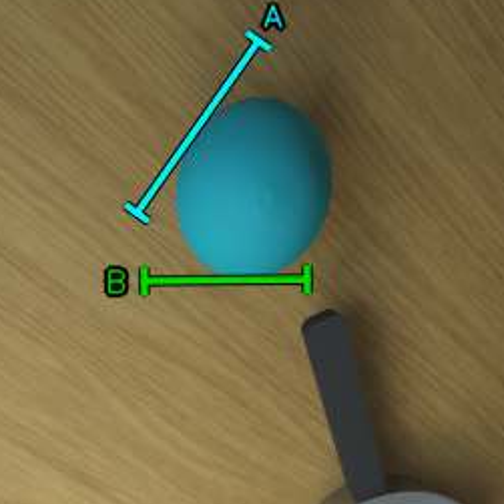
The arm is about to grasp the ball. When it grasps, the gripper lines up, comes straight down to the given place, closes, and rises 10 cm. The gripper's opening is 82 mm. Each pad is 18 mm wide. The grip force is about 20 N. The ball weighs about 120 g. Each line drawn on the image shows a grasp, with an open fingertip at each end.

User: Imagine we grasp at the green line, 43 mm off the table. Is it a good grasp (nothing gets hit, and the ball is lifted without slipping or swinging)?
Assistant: No.
